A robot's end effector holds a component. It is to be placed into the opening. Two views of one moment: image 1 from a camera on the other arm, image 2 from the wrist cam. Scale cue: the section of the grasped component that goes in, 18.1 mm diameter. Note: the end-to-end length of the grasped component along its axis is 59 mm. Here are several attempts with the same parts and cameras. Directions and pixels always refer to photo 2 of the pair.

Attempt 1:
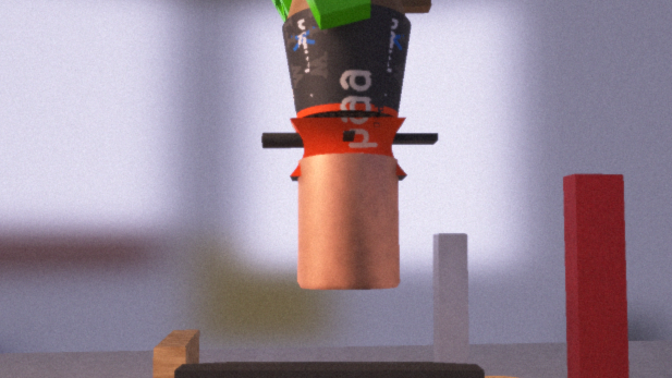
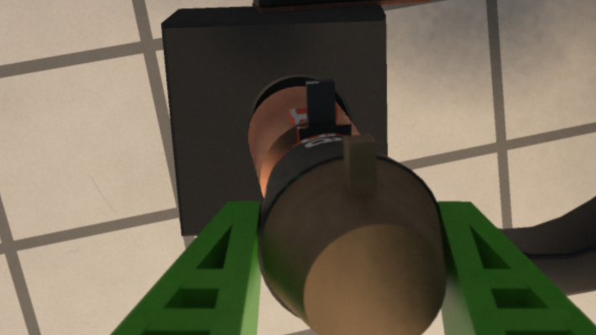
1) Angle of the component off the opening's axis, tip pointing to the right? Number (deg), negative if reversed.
-10

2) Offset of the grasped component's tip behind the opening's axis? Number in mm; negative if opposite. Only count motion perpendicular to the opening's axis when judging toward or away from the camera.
-2
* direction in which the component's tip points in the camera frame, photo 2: [-0.17, -0.29, 0.94]

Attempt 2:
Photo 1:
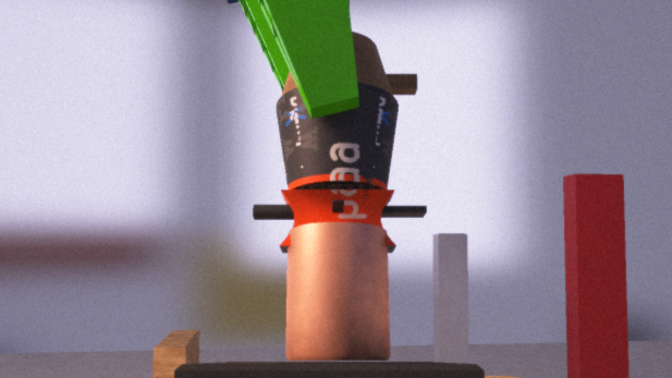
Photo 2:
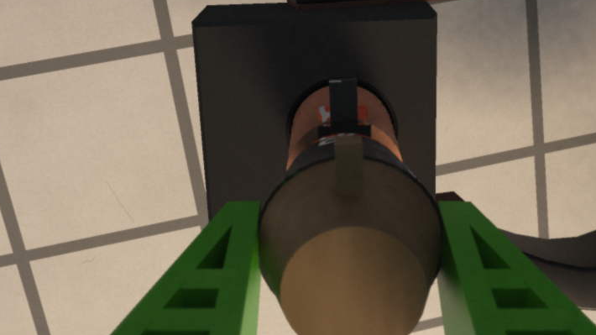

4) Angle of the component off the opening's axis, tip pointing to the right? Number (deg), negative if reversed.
0

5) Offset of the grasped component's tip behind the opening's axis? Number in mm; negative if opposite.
0
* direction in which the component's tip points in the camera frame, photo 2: [0.00, -0.31, 0.95]

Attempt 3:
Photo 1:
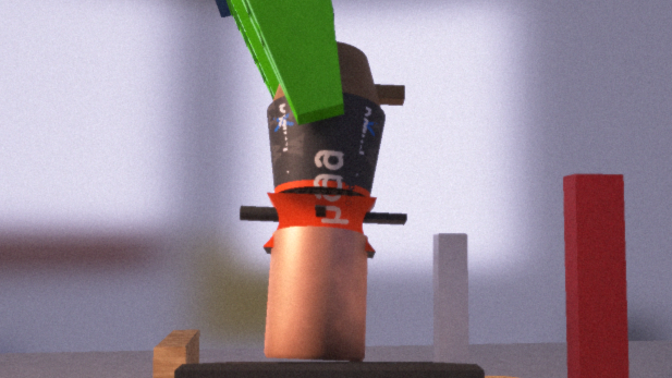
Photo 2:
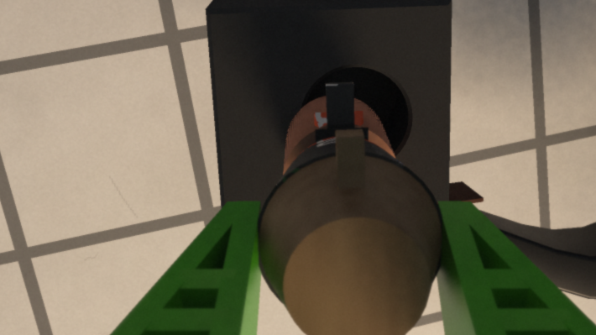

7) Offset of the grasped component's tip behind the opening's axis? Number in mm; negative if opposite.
+3
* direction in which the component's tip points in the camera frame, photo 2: [-0.02, -0.26, 0.97]
